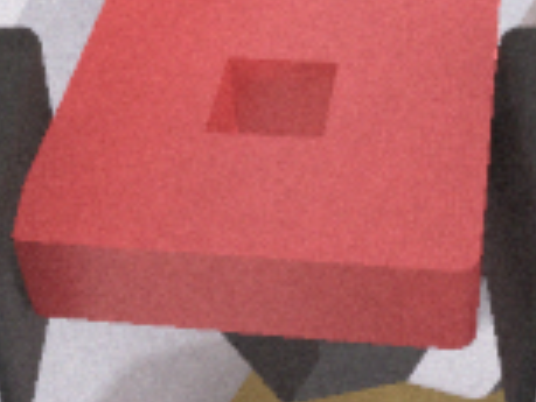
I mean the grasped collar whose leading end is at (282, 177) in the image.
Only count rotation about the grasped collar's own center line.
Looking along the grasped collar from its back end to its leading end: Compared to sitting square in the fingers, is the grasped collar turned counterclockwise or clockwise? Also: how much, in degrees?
9° clockwise
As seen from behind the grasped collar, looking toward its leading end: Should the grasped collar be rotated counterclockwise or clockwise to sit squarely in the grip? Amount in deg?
9° counterclockwise
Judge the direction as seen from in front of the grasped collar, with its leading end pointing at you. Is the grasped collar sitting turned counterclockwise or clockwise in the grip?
Counterclockwise
